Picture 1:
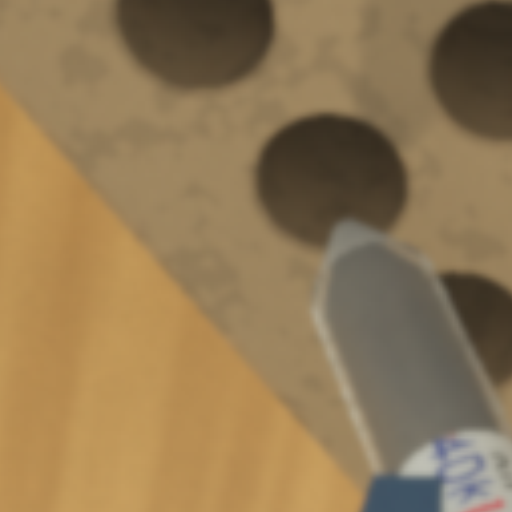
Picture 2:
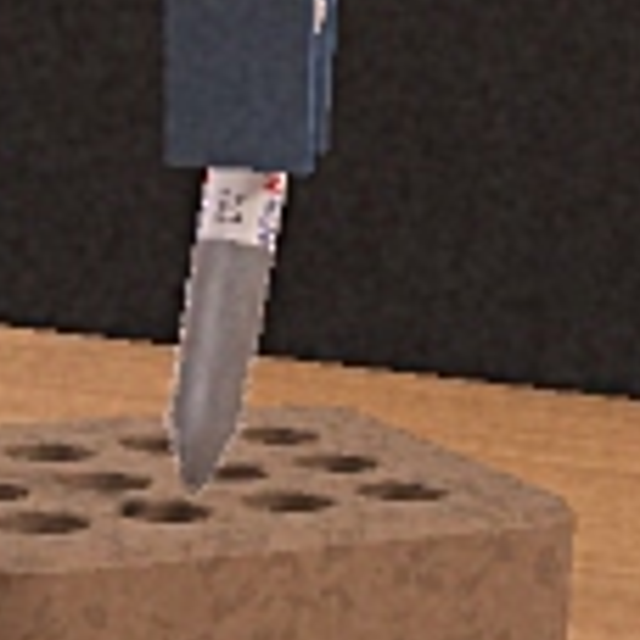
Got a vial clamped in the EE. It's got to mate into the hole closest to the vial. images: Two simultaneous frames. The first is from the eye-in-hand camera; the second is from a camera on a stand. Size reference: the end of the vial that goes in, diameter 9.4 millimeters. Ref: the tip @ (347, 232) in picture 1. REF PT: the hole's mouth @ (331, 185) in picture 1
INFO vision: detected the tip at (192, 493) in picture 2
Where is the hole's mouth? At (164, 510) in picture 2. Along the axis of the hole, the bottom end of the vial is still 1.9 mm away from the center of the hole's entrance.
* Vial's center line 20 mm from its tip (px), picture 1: (416, 388)
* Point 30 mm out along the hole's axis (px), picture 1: (277, 400)
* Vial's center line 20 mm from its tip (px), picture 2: (219, 334)
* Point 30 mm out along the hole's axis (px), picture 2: (171, 267)
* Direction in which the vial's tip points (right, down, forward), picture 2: [-0.17, 0.99, -0.03]
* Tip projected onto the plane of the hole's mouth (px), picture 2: (191, 509)
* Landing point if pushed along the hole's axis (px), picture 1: (350, 220)

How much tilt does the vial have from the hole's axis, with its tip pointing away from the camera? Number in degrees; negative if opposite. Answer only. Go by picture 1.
-1

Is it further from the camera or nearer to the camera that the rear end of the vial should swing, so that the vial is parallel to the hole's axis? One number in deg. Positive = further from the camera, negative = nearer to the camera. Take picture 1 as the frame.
-1

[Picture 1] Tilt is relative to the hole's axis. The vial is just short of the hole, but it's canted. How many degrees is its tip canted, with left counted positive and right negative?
+20°

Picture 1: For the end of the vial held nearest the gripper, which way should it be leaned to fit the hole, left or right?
left

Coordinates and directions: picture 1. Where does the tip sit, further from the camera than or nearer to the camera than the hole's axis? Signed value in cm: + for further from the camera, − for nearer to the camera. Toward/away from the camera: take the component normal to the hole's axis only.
0.3

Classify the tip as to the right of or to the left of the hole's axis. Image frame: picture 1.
Right

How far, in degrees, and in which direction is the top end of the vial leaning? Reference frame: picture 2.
8° to the right

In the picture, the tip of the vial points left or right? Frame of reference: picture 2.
left
